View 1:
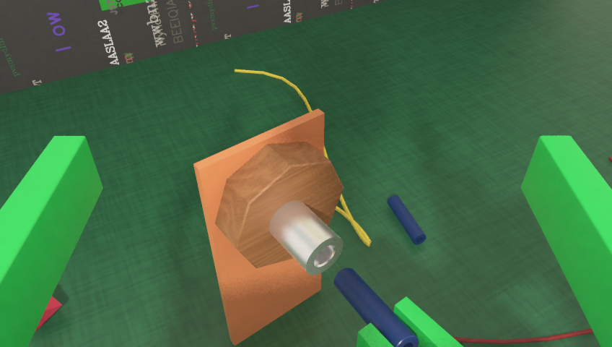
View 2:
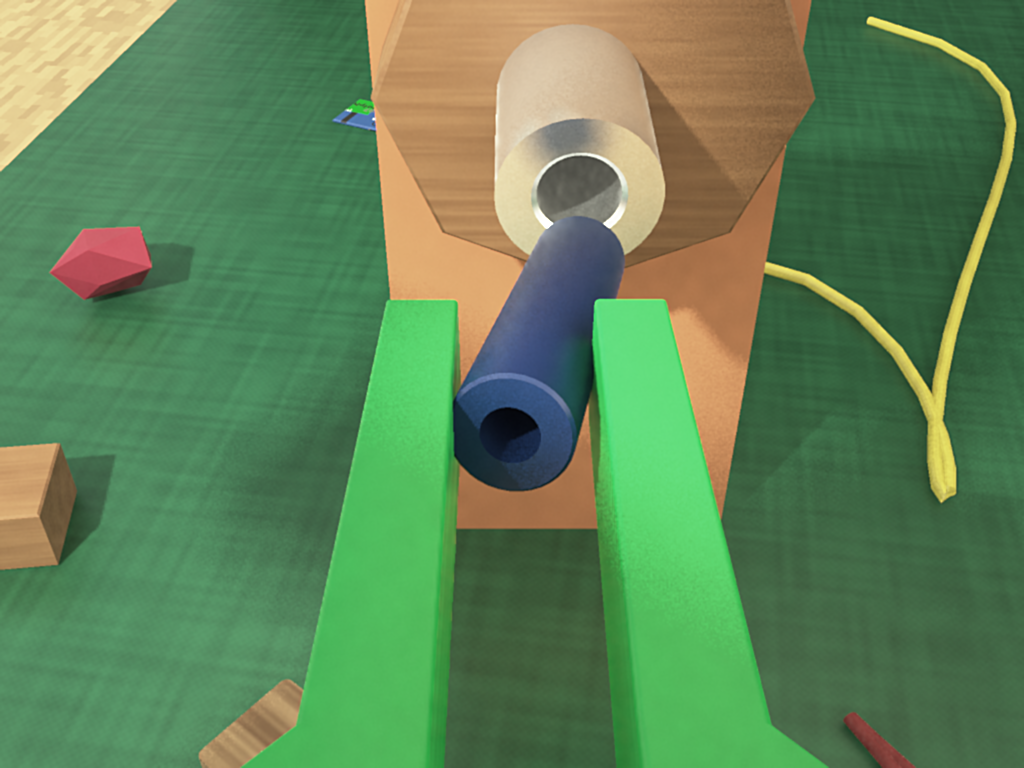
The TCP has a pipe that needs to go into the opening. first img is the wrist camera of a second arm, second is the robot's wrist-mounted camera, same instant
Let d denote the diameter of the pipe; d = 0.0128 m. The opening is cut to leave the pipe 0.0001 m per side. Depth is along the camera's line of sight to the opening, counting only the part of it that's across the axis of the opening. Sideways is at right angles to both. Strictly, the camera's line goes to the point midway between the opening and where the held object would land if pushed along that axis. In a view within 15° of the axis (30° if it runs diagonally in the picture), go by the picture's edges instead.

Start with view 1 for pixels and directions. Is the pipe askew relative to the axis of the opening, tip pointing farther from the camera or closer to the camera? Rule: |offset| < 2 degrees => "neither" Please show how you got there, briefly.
If it were straight, the pipe would be seen about 65° from end-on
It's seen about 47° from end-on
Its tail end leans 65 - 47 = 18° closer to the camera, so its tip points farther from the camera
Answer: Farther
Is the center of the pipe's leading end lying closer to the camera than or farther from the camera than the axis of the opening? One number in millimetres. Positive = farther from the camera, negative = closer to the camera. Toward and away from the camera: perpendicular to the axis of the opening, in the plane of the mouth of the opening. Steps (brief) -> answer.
View 1: tip at [344, 278], opening at [324, 256]
View 2: tip at [578, 260], opening at [579, 196]
Let g be the gap along the axis, d the offset away from view 1's camera, and s the offset to the right in view 1
s ≈ -0.8 mm
In view 1 it looks 15.1 mm out along the axis: 0.88 g + 0.48 d = 15.1
In view 2 it looks 8.7 mm out along the axis: 0.51 g + 0.81 d - 0.3 s = 8.7
Solving: g = 17.5 mm, d = -0.5 mm
Answer: -0.5
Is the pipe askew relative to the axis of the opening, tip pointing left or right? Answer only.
Right
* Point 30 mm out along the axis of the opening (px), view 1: [362, 293]
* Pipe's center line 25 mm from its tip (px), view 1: [370, 307]
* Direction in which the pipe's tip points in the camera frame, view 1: [-0.43, -0.38, 0.82]
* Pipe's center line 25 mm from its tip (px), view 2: [553, 326]
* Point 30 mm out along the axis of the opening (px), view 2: [590, 314]
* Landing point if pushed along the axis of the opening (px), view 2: [573, 196]
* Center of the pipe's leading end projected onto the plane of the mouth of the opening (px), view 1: [323, 257]
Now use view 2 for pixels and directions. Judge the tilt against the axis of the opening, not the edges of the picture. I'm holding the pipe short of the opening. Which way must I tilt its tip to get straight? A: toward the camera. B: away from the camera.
A
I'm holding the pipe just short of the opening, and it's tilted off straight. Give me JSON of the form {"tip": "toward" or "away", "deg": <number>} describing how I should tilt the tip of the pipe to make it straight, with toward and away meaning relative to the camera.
{"tip": "toward", "deg": 16}
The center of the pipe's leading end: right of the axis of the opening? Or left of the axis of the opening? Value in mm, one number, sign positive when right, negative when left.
-0.9
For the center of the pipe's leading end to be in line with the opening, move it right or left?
Right
